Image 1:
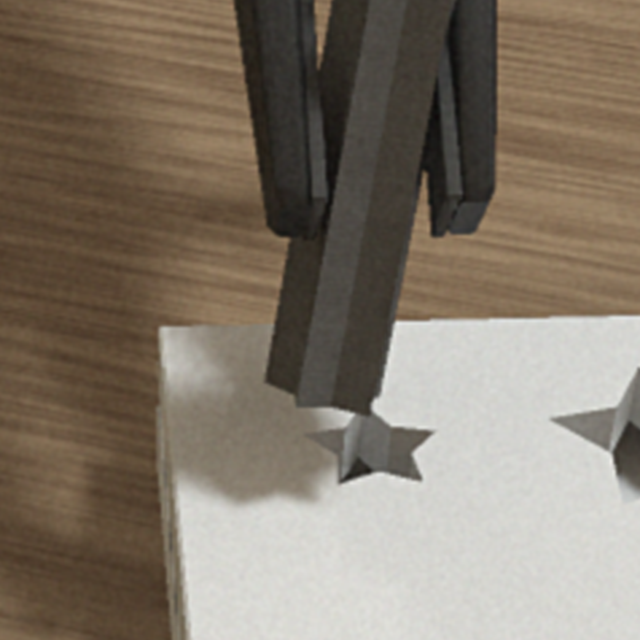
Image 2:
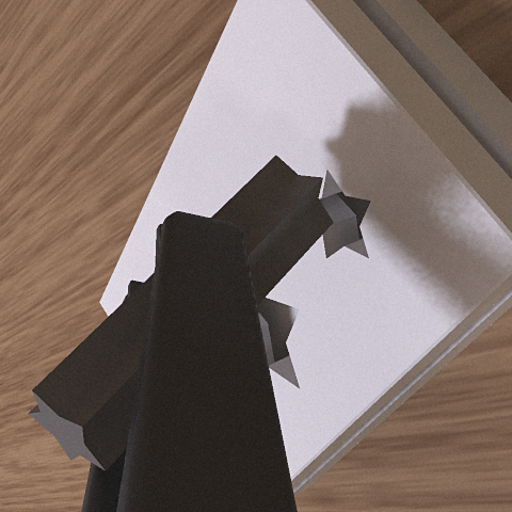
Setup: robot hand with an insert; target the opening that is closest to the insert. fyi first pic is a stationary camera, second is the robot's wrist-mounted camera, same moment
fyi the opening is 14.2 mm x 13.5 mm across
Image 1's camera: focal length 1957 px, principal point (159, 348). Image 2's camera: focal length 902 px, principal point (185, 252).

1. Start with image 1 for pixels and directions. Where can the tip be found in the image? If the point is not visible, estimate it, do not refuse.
(325, 396)
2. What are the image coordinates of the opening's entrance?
(372, 446)
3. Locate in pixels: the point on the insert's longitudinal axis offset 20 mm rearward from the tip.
(361, 200)
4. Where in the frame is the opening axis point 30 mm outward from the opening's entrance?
(396, 198)
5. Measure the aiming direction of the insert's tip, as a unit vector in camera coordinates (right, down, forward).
[-0.15, 0.95, 0.28]
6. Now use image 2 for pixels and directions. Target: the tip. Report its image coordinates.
(297, 193)
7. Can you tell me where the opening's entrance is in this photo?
(338, 218)
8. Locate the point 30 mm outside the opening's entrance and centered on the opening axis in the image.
(172, 282)
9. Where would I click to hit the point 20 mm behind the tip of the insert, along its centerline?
(207, 285)
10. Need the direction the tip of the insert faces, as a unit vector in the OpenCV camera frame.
[0.62, -0.60, 0.50]
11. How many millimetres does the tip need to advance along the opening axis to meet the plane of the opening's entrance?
9.1 mm
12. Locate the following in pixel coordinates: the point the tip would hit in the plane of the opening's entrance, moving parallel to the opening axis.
(343, 177)
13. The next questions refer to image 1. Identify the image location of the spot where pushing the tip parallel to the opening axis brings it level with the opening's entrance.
(319, 467)
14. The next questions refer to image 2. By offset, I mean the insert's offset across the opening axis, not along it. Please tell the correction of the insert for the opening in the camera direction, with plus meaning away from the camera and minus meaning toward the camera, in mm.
+4.0 mm
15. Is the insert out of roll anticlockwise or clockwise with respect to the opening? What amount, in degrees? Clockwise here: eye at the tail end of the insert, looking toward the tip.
1° clockwise
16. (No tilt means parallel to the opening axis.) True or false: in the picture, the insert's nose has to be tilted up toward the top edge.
False
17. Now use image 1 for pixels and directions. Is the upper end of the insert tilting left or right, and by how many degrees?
Right, 6 degrees
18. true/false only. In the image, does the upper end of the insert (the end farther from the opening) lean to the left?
false
